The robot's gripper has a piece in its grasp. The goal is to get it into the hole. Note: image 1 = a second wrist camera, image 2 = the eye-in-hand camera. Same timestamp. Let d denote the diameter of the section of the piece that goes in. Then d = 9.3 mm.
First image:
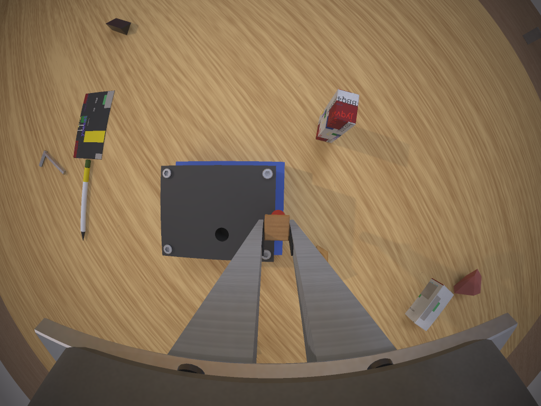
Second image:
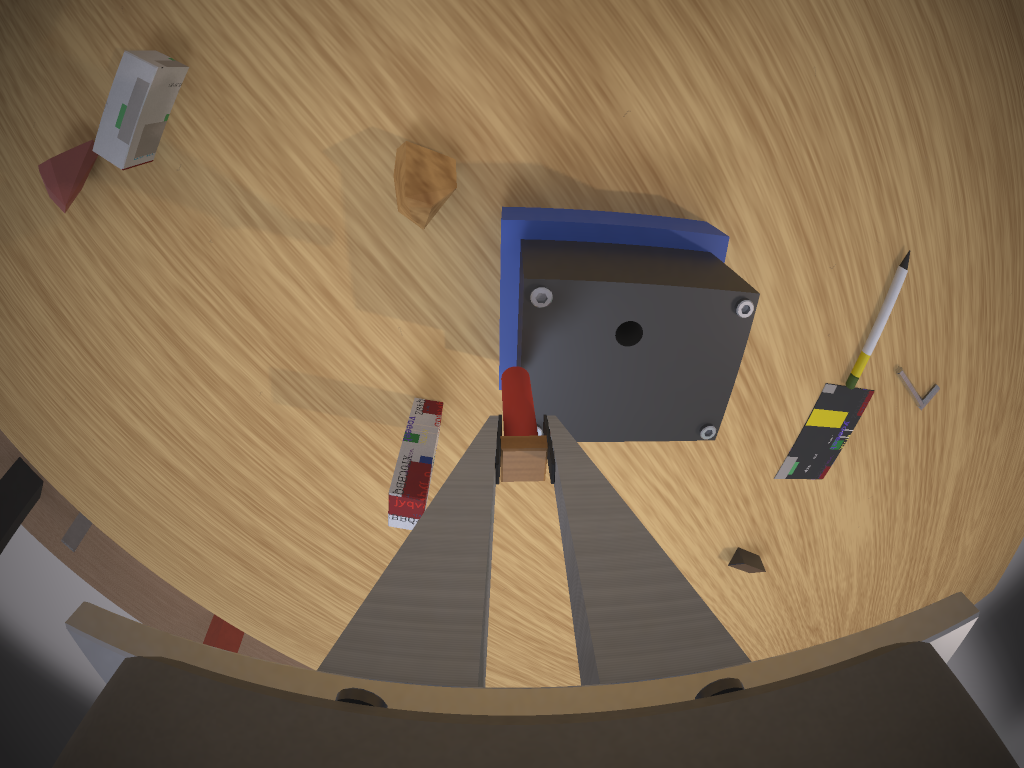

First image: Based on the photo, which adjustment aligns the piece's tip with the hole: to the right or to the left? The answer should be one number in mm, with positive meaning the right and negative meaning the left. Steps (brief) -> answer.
Tip at (278, 217), hole at (221, 234)
Gap along the axis ≈ 7.2 mm
Pushed straight in, it lands at (277, 215)
Its miss has a component of 56.5 px to the right
Scale that way ≈ 1.5 px/mm
Offset = 56.5 / 1.5 = 37.7 mm
Final answer: -37.7
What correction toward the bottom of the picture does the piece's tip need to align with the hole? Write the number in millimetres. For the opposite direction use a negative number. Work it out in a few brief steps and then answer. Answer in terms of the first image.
Tip at (278, 217), hole at (221, 234)
Gap along the axis ≈ 7.2 mm
Pushed straight in, it lands at (277, 215)
Its miss has a component of 19.2 px toward the top of the picture
Scale that way ≈ 1.49 px/mm
Offset = 19.2 / 1.49 = 12.9 mm
Final answer: 12.9
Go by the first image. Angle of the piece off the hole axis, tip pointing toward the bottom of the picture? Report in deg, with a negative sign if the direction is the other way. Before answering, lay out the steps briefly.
Tip at (278, 217)
30 mm back along its center line: (277, 224)
If it were straight, that would be at (279, 224)
The difference has a component of 0.5 px toward the bottom of the picture
At about 1.95 px/mm, that's 0.5 / 1.95 = 0.3 mm
Its rear end leans asin(0.3 / 30) = 1° that way, so its tip points toward the top of the picture
Final answer: -1
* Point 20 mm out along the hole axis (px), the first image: (215, 240)
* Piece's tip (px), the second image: (515, 378)
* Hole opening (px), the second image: (629, 333)
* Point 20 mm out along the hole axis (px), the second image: (644, 365)
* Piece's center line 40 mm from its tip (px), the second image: (523, 462)
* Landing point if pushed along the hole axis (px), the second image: (515, 367)
